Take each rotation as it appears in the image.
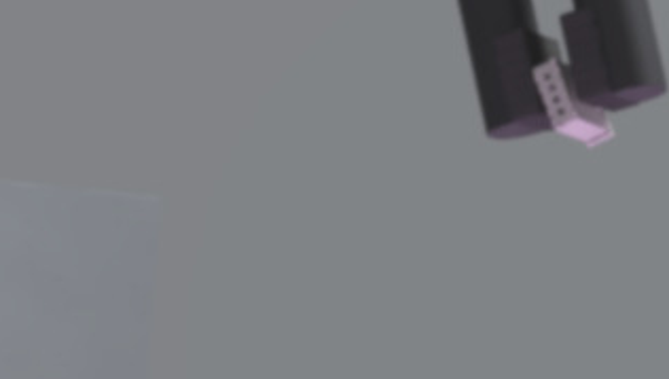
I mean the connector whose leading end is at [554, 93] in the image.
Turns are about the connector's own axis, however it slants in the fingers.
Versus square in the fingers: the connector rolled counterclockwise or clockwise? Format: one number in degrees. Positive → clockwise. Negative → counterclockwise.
-10
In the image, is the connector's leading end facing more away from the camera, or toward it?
Toward
